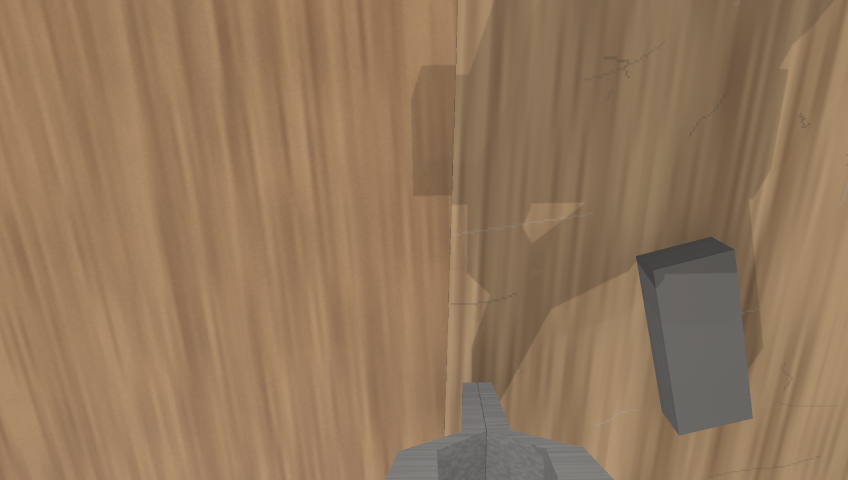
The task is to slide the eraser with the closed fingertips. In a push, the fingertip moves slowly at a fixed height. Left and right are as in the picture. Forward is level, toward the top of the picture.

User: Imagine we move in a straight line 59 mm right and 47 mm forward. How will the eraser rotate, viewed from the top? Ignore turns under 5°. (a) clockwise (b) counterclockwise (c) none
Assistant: a

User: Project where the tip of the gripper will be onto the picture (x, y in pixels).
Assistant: (705, 256)

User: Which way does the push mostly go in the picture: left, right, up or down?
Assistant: right

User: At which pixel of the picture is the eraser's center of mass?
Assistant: (694, 338)
